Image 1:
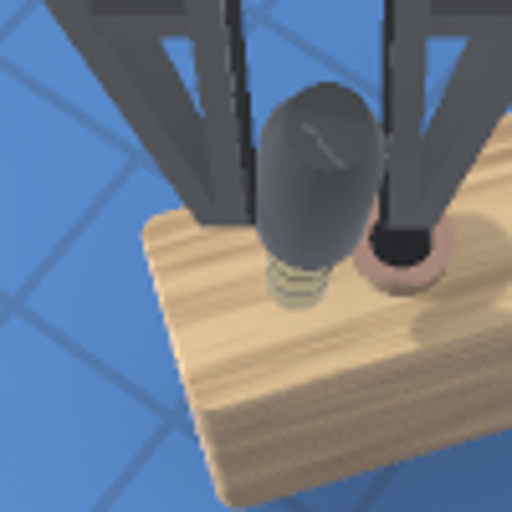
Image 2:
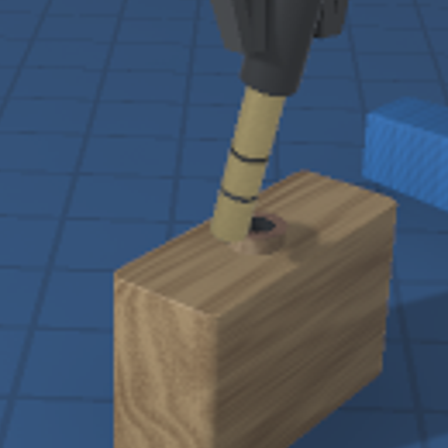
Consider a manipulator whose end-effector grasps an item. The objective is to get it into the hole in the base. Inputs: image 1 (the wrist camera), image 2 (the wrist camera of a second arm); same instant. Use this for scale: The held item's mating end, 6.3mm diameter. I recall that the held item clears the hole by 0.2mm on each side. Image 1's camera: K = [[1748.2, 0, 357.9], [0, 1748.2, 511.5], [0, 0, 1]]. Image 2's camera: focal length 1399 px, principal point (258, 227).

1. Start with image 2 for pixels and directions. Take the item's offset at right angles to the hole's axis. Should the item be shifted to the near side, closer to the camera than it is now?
No

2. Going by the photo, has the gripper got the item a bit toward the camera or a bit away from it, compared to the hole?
A bit toward the camera, 11.5 mm.

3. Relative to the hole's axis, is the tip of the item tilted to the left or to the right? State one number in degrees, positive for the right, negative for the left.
-11

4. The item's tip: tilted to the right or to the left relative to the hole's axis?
Left

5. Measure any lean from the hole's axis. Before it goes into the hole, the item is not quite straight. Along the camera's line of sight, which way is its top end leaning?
Toward the camera

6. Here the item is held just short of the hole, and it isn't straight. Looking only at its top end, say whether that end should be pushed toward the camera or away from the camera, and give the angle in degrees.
Away from the camera, 8°
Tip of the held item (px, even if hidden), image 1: (296, 281)
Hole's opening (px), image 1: (401, 239)
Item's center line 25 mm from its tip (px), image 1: (307, 227)
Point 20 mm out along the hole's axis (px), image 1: (406, 148)
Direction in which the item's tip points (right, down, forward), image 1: [-0.07, 0.06, 1.00]
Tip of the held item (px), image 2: (227, 235)
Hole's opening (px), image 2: (256, 225)
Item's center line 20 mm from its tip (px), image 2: (254, 134)
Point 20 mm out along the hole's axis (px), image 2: (261, 119)
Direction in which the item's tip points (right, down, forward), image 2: [-0.23, 0.80, 0.55]
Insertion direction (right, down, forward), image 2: [-0.04, 0.89, 0.45]
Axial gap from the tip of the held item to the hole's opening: 3.6 mm
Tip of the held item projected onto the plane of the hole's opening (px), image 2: (226, 254)
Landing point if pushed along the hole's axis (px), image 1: (297, 295)

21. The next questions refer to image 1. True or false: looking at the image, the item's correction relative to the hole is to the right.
True

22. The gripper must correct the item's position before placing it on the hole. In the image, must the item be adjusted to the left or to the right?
To the right
